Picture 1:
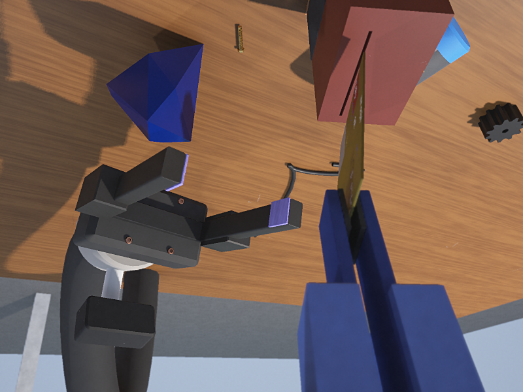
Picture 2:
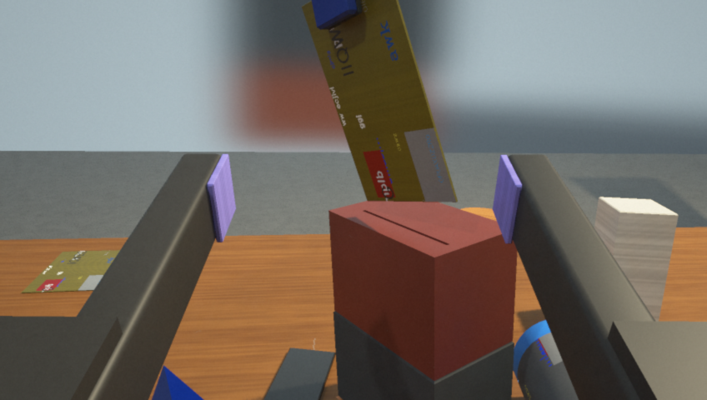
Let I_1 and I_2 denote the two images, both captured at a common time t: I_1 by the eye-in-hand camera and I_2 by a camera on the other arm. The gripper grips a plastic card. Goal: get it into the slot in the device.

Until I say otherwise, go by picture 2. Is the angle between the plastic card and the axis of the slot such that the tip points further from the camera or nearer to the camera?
nearer
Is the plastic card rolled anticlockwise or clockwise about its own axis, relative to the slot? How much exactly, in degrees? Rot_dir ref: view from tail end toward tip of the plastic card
anticlockwise, 3°
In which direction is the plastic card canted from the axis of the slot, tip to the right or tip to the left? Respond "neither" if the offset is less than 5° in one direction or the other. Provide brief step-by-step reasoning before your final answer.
Tip at (408, 201)
50 mm back along its center line: (369, 80)
If it were straight, that would be at (406, 74)
The difference has a component of 37.3 px to the left
At about 2.66 px/mm, that's 37.3 / 2.66 = 14.0 mm
Its tail end leans asin(14.0 / 50) = 16° that way, so its tip points to the right
Final answer: right
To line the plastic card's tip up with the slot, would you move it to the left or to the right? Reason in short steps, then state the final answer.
Tip at (408, 201), slot at (401, 225)
Gap along the axis ≈ 12.2 mm
Pushed straight in, it lands at (408, 229)
Its miss has a component of 6.5 px to the right
Scale that way ≈ 2.43 px/mm
Offset = 6.5 / 2.43 = 2.7 mm
Final answer: left
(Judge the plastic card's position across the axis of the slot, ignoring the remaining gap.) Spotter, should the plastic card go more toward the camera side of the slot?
No
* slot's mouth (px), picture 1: (353, 78)
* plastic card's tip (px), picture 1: (351, 103)
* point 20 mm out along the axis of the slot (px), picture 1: (358, 107)
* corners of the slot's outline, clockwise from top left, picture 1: (368, 32), (372, 32), (342, 114), (339, 114)
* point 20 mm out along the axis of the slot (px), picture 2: (401, 179)
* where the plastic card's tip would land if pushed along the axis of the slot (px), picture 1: (349, 86)
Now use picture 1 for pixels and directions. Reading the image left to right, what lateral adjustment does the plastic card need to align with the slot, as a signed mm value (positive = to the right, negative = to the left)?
+3.0 mm
